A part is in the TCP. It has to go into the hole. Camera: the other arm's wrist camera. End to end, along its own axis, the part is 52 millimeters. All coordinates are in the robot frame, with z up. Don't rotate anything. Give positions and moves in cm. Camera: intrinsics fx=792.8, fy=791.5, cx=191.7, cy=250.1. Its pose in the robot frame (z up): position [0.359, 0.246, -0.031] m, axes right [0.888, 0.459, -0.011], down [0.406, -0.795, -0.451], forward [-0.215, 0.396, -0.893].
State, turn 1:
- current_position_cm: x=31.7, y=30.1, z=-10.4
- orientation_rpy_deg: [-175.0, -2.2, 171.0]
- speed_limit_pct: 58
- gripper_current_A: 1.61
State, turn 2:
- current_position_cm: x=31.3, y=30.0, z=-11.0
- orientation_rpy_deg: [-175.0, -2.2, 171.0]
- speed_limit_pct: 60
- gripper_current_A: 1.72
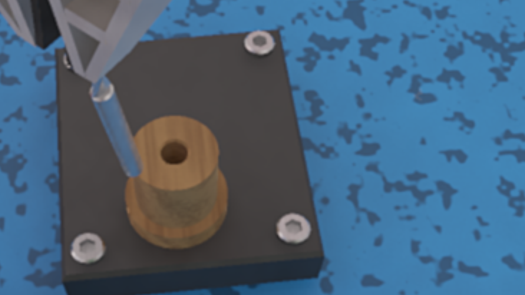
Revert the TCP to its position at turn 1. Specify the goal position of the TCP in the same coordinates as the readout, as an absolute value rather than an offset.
x=31.7, y=30.1, z=-10.4
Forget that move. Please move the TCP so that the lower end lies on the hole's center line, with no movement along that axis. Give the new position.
x=31.6, y=30.9, z=-11.0
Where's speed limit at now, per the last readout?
60%
